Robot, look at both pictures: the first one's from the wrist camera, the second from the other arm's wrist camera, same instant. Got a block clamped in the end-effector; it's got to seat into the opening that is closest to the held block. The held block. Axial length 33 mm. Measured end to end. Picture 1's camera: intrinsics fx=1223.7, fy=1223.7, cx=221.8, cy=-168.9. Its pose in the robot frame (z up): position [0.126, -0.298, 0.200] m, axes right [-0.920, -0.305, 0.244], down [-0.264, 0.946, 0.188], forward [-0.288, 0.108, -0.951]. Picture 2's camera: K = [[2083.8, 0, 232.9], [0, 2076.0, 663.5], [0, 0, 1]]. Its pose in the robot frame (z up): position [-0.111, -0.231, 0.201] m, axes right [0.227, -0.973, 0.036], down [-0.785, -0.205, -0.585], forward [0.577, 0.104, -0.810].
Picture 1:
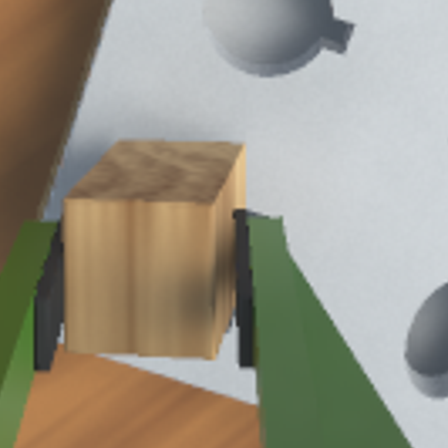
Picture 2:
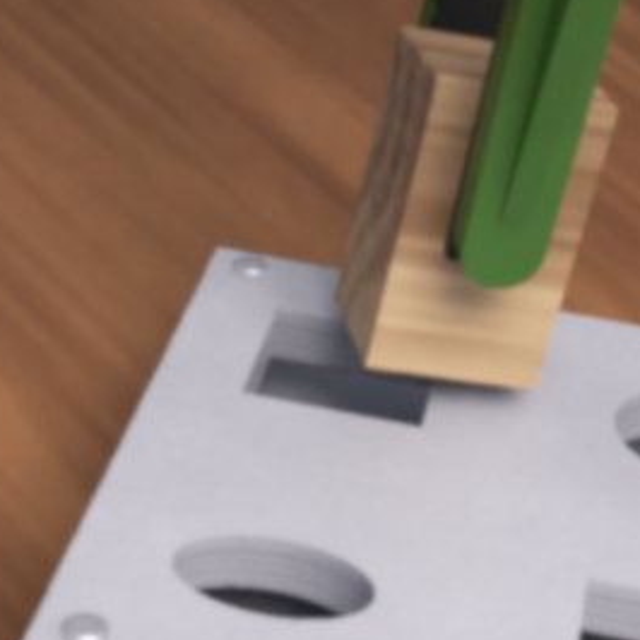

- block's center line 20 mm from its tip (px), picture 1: [157, 246]
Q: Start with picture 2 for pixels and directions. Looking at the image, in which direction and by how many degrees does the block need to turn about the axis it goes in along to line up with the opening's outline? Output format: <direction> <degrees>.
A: clockwise 19
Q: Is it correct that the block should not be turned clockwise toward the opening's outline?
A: No
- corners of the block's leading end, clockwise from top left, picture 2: [337, 302], [489, 324], [529, 390], [367, 368]
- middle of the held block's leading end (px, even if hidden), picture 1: [182, 204]
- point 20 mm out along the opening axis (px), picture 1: [179, 319]
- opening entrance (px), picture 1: [187, 256]
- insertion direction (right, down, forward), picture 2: [-0.10, 0.78, 0.62]
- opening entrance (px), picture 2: [346, 365]
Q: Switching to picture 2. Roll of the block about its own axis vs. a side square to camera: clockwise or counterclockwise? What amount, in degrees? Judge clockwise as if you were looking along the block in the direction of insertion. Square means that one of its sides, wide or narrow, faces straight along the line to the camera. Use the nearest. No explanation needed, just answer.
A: 18° counterclockwise
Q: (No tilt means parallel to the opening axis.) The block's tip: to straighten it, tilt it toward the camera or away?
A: Away, by 8°.
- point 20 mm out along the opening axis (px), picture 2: [370, 207]
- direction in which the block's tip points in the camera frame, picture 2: [-0.20, 0.84, 0.50]
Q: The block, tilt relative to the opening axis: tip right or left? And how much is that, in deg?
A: 5° left
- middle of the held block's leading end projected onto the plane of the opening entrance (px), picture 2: [427, 366]
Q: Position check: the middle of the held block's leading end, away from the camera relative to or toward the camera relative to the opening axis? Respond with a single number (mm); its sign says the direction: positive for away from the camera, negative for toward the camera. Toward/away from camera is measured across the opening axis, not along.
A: 3
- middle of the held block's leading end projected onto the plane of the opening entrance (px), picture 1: [183, 197]
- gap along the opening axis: 3 mm
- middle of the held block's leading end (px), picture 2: [430, 345]
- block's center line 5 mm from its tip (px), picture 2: [441, 305]
